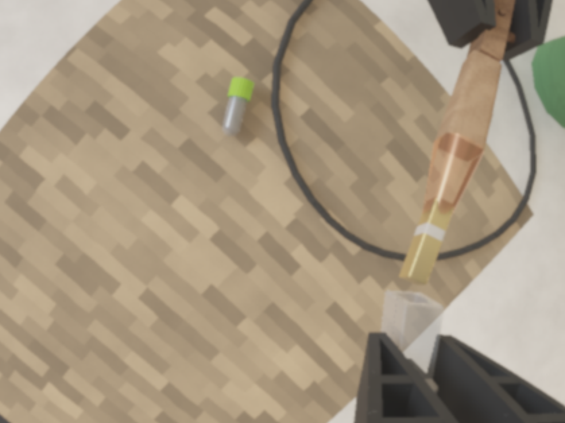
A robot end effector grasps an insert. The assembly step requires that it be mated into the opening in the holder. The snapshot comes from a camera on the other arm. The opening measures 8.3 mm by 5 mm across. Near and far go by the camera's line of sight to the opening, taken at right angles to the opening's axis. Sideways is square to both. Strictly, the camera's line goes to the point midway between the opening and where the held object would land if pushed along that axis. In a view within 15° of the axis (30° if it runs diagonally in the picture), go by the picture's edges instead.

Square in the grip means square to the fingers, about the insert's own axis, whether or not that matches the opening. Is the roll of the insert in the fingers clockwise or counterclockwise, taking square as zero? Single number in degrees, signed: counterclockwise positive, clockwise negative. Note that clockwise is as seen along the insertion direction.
-8
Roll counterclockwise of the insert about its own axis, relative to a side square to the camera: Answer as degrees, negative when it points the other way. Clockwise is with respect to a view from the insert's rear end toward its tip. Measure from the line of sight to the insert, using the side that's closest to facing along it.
15
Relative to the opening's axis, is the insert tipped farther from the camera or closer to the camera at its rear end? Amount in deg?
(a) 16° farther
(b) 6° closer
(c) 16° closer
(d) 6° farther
a
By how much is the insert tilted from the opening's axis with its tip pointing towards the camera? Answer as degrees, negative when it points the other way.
16
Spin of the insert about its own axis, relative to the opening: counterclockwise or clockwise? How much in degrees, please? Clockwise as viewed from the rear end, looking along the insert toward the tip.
Clockwise, 9°
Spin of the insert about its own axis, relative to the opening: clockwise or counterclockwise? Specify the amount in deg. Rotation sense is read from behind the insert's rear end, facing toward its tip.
Clockwise, 9°
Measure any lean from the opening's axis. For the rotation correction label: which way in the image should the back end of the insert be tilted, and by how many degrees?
Left, 15°
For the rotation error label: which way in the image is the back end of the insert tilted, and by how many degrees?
Right, 15°
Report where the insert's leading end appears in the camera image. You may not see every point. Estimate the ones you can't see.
(412,280)
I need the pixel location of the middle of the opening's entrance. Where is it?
(414,297)
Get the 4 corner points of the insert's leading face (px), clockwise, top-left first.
(398,276), (407,276), (426,285), (415,284)
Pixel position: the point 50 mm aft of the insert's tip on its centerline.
(478,78)
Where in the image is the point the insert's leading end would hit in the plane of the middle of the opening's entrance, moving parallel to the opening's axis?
(410,298)
